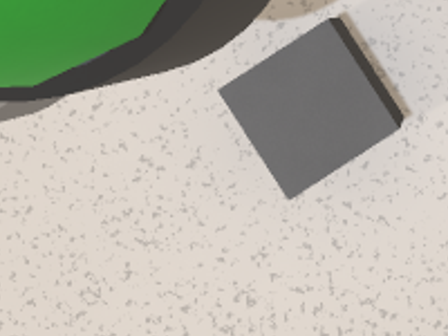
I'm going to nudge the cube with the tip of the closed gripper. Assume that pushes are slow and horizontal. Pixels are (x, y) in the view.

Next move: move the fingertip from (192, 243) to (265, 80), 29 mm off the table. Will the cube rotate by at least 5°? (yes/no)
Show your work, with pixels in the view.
In the view, it goes mostly up.
The center of mass is at (315, 104). Projected to the push's height, it's at (311, 107).
The push's line passes left of the center of mass.
Pushing up, left of the center of mass, turns it clockwise.
Answer: yes
